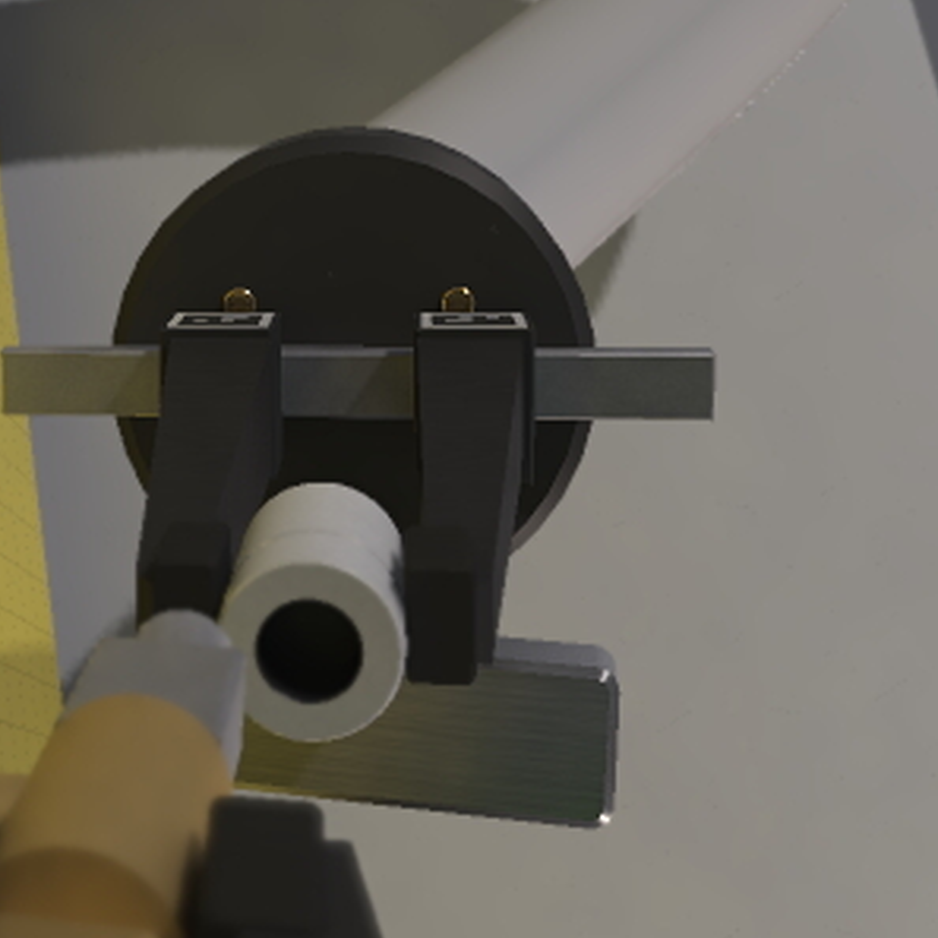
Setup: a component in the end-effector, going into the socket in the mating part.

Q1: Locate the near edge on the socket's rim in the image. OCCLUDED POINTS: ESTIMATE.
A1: (321, 602)
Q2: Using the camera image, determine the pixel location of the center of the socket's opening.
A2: (308, 651)
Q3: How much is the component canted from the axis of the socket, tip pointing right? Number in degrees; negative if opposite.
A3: 0.6
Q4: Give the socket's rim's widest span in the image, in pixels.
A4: 107 px
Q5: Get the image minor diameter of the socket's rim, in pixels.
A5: 101 px
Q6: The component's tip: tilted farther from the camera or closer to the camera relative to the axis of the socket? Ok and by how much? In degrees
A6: closer, 0.4°
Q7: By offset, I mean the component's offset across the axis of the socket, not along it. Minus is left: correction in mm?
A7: 9.8 mm
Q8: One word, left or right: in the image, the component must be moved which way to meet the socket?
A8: right
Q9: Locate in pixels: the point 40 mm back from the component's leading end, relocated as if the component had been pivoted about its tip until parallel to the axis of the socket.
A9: (103, 887)
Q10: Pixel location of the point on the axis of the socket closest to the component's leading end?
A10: (293, 754)
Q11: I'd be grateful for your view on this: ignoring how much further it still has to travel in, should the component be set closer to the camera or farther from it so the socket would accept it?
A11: farther
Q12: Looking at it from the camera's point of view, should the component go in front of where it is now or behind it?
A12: behind
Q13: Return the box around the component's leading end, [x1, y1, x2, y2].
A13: [132, 611, 233, 710]
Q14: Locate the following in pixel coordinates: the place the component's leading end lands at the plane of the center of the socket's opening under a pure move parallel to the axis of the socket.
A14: (214, 572)
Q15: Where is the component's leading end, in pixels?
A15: (182, 661)
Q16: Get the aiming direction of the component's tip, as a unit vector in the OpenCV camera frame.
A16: [0.16, -0.13, 0.98]
